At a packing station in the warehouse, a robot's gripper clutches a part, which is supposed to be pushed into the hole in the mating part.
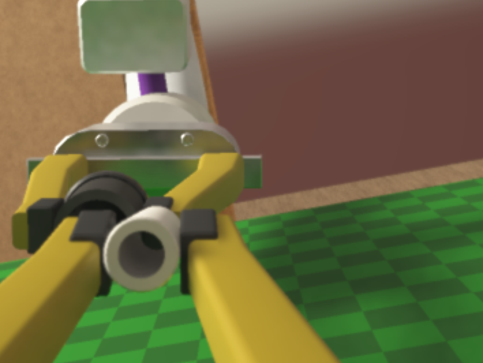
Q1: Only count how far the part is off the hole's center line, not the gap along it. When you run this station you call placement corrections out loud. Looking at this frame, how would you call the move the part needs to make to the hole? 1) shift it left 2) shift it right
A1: 1
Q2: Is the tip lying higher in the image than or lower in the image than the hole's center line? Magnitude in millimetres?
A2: 0 mm
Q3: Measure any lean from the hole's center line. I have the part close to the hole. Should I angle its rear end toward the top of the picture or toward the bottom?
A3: Bottom
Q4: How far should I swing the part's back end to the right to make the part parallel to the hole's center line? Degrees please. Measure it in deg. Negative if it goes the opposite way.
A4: 0
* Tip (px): (156, 233)
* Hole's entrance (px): (97, 233)
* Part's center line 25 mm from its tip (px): (151, 240)
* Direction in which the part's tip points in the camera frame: [-0.03, 0.11, 0.99]
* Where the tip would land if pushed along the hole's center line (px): (156, 232)
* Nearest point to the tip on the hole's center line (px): (96, 234)
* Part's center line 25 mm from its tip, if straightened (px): (151, 257)
